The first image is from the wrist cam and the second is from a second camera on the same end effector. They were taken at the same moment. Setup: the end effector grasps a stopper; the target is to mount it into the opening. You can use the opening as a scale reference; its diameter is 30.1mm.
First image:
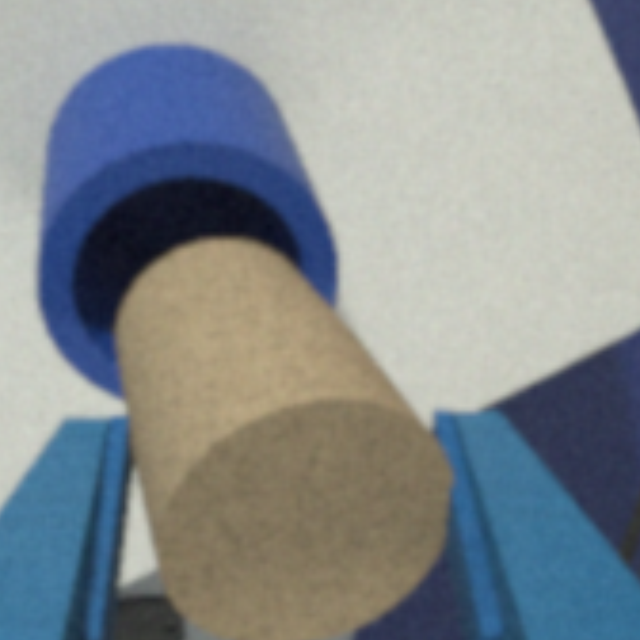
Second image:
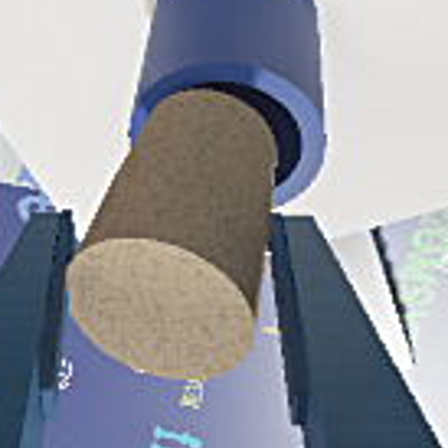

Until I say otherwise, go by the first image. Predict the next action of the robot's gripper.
Swing the stopper's tail end 8 degrees left, pivoting on its leading end. Shift the stopper 2.3 mm left and 4.4 mm closer to the camera. Then guide it straight in.

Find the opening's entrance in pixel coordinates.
x=188, y=284

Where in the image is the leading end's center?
x=215, y=331

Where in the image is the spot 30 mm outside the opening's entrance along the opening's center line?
x=209, y=413

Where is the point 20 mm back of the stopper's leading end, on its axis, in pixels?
x=256, y=416

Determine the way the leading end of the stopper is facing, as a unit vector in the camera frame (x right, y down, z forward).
[-0.17, -0.57, 0.81]

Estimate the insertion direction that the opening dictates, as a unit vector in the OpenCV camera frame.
[-0.03, -0.59, 0.81]

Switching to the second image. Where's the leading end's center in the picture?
x=209, y=143

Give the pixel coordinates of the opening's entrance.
x=225, y=142

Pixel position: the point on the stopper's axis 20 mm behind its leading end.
x=186, y=216

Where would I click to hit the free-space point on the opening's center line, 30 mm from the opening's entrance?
x=216, y=256

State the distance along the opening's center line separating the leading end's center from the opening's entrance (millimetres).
5.5

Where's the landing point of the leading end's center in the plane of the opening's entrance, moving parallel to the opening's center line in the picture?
x=211, y=125

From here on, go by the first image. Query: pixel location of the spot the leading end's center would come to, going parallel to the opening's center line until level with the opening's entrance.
x=211, y=310

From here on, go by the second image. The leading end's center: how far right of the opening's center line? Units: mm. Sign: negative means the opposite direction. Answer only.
-3.0
